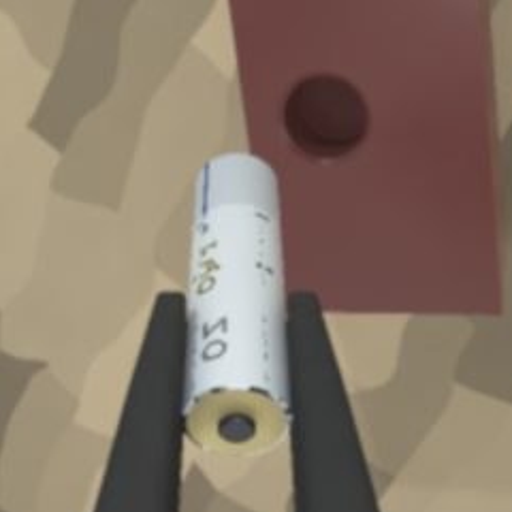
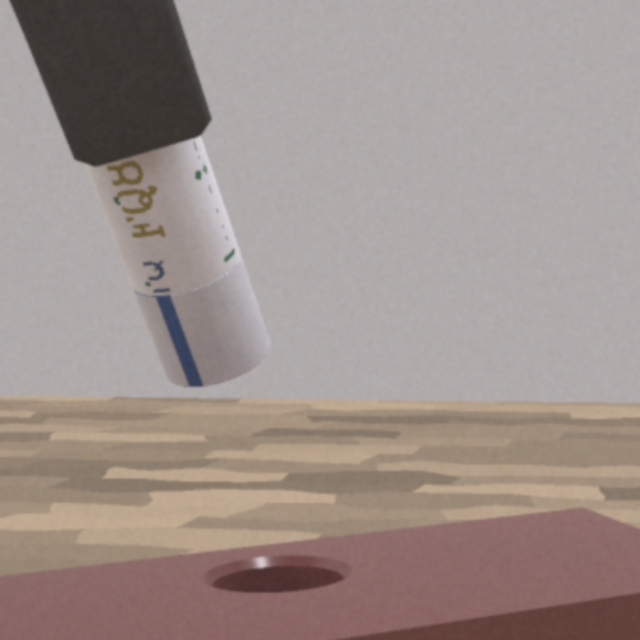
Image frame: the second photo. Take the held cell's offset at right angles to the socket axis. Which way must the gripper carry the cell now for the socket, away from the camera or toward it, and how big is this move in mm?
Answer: Toward the camera, 8.3 mm.
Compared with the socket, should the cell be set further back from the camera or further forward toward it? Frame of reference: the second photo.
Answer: Further forward
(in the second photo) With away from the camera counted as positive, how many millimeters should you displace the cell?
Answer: -8.3 mm
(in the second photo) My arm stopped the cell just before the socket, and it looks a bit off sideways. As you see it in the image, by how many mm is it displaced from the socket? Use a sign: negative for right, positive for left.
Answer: +7.0 mm
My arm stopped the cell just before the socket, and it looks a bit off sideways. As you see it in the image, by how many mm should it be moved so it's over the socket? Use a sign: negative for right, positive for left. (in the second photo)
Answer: -7.0 mm
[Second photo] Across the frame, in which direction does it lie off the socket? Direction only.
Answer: left
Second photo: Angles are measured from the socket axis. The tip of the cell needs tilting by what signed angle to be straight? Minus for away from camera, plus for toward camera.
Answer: +20°
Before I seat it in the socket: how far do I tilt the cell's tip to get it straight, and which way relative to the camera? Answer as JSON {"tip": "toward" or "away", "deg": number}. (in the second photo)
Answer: {"tip": "toward", "deg": 20}
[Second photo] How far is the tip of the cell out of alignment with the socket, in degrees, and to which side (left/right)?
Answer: 16 degrees, right
